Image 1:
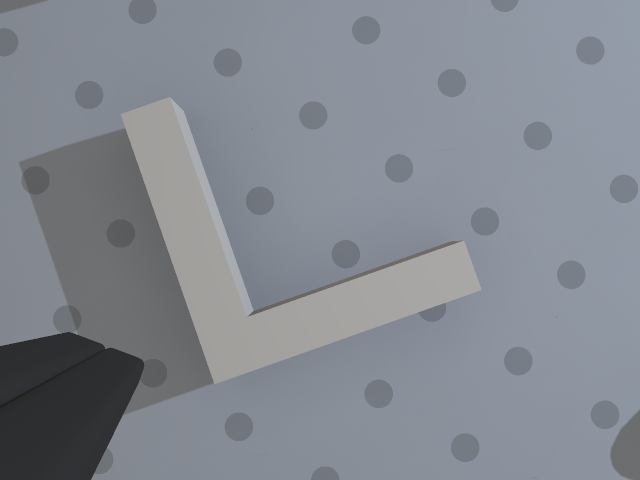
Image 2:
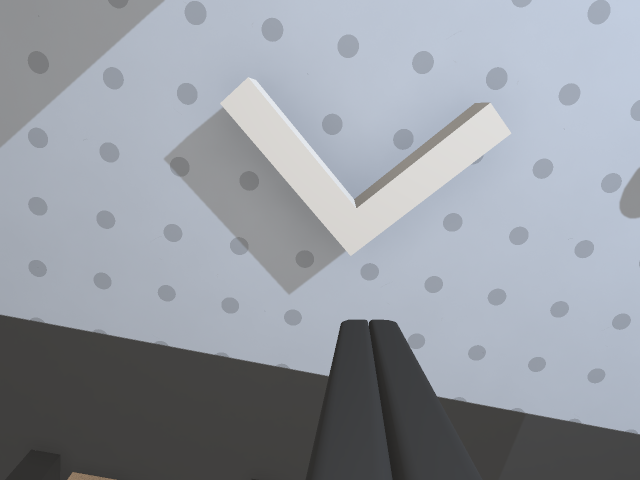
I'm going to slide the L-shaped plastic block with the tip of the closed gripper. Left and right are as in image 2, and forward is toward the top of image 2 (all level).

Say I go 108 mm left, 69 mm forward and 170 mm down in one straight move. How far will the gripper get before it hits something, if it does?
All the way
